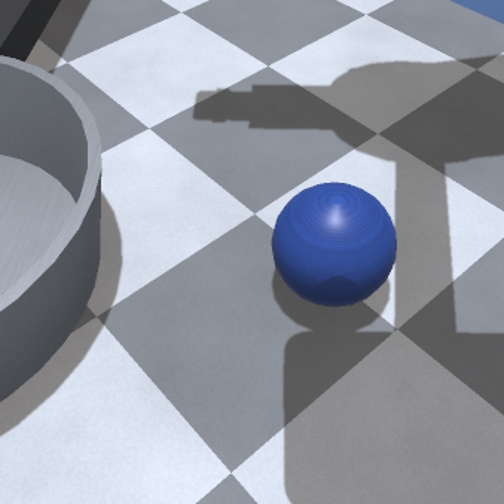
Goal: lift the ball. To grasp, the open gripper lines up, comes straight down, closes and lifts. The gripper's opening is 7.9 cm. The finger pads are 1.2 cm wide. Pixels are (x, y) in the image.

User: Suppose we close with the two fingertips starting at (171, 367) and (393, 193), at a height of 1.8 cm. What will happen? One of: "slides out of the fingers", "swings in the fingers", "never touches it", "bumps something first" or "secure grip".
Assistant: secure grip
